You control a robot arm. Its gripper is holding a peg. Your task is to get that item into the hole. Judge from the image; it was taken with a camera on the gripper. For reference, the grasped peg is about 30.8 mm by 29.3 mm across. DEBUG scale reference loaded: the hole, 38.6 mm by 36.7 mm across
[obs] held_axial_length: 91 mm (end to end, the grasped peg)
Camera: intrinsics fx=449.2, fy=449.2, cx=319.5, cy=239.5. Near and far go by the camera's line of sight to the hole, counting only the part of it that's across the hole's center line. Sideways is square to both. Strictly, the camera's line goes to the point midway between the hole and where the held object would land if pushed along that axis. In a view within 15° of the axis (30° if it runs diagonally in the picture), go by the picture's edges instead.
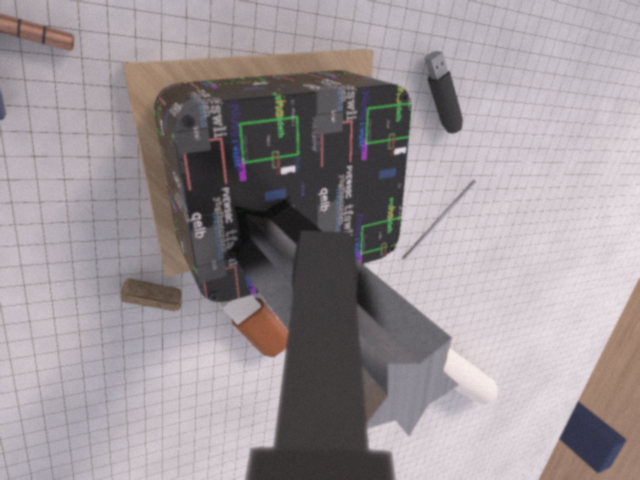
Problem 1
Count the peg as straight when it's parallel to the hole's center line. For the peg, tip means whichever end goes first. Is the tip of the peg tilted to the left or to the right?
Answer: The tip is tilted to the left.

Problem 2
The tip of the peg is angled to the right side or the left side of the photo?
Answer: It is angled to the left side.

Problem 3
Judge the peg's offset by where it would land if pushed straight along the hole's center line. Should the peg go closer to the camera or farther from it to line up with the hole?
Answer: Farther

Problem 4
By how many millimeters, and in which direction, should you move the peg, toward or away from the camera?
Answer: 1.0 mm away from the camera
